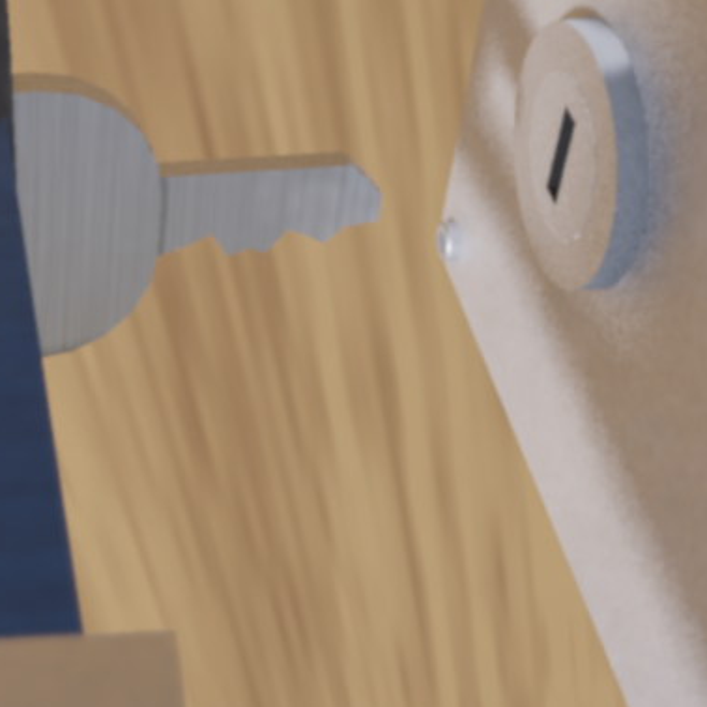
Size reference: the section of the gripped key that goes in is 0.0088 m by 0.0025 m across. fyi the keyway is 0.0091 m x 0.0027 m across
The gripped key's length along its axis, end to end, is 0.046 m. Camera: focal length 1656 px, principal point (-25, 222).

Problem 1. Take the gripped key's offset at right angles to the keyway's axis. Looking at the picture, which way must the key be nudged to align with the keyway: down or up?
Up
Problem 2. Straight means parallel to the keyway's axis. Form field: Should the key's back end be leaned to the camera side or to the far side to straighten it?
The back end should be leaned 4.1° to the far side.
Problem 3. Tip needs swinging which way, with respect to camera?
Toward the camera.
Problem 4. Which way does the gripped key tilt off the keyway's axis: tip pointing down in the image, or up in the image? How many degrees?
Down, 0.1°
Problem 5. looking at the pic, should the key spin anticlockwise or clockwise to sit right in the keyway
clockwise
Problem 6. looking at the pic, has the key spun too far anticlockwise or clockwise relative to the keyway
anticlockwise
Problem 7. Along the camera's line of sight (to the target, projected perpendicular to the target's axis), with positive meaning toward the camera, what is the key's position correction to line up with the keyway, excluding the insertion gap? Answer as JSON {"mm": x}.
{"mm": 1.9}
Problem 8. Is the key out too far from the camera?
Yes
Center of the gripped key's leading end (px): (375, 200)
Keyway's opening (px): (560, 156)
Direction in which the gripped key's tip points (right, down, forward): [0.99, -0.06, 0.09]
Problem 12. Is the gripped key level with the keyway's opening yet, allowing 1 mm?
No
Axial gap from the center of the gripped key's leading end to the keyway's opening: 15.8 mm
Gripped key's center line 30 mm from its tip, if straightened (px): (33, 222)
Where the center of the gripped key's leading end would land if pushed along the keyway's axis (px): (554, 188)
